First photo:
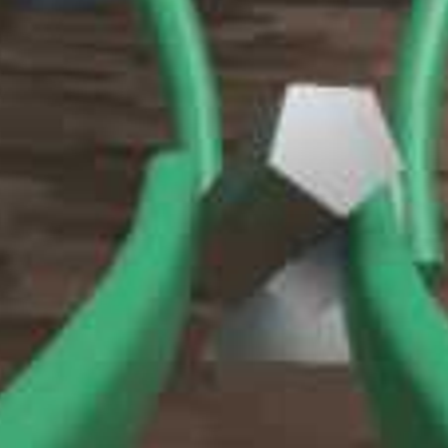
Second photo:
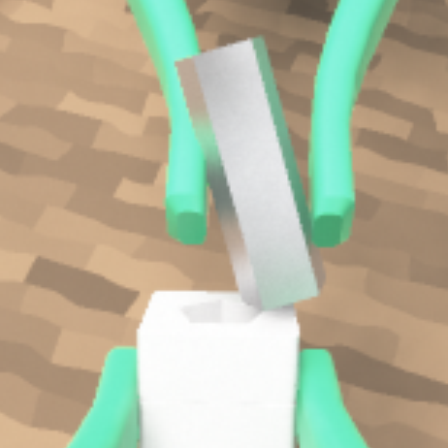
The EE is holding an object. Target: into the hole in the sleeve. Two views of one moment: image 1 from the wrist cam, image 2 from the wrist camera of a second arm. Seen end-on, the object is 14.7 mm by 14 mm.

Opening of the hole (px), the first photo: (310, 263)
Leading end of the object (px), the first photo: (229, 252)
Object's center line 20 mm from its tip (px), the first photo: (274, 206)
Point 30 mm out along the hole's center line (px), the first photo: (321, 191)
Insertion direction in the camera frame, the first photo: [0.00, 0.48, 0.88]
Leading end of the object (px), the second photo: (286, 293)
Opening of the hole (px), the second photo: (220, 312)
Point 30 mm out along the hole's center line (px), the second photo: (223, 131)
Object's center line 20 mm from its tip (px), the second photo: (254, 177)
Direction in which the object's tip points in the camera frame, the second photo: [0.27, 0.94, 0.19]
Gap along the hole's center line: 4 mm
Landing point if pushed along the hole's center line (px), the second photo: (285, 313)
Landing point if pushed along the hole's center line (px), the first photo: (230, 259)
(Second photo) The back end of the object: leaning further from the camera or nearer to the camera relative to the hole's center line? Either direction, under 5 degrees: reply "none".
none
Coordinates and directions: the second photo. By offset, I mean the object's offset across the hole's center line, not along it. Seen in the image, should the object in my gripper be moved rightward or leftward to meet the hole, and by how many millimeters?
Leftward, 11 mm
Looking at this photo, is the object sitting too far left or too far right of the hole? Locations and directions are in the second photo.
It's sitting too far right.
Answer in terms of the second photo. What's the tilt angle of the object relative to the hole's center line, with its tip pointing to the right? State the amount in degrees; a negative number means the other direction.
16
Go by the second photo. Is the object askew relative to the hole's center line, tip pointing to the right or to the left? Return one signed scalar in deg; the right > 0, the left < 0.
16
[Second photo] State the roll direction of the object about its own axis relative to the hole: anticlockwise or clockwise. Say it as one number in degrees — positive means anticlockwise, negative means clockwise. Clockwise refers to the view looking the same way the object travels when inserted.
5
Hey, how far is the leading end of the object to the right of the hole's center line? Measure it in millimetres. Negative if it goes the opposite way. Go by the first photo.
-11
